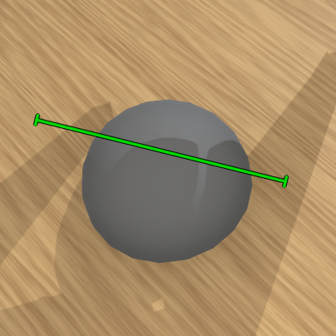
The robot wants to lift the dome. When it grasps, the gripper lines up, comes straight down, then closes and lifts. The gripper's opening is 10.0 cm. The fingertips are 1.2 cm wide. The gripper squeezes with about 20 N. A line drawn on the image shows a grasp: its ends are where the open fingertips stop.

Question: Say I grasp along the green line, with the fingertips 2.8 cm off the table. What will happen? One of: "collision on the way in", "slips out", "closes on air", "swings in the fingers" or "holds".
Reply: slips out
